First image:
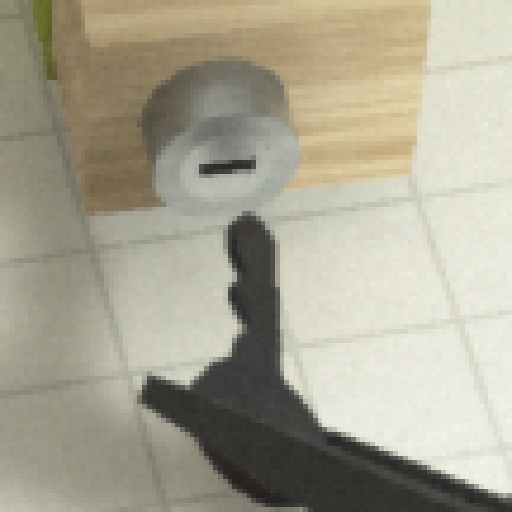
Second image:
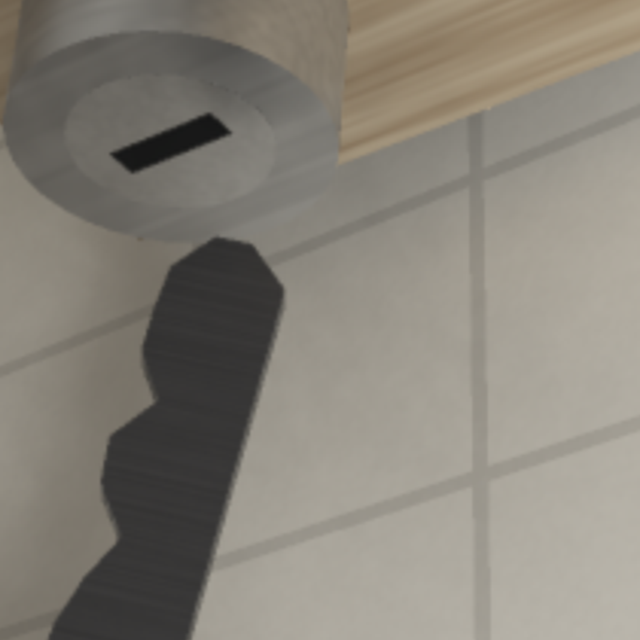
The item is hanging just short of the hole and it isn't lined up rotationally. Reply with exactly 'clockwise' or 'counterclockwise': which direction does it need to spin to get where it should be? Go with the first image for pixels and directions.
counterclockwise
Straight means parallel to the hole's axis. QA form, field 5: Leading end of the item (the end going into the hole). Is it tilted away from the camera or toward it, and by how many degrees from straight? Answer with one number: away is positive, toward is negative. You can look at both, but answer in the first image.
6°
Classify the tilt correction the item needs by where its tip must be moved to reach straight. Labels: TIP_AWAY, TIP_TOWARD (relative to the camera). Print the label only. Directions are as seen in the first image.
TIP_TOWARD
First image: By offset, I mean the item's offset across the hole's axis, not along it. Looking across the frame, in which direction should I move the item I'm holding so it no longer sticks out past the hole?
To the left.
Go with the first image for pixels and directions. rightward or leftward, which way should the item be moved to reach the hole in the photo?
leftward
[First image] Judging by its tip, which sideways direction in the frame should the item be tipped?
Left
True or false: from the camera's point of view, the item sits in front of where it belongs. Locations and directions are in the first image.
False
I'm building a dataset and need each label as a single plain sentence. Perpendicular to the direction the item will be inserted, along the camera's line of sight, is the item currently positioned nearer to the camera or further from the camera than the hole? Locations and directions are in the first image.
It is positioned further from the camera.
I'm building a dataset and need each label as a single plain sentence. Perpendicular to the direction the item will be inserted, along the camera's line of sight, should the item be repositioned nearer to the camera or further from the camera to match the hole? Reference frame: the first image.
It should be repositioned nearer to the camera.
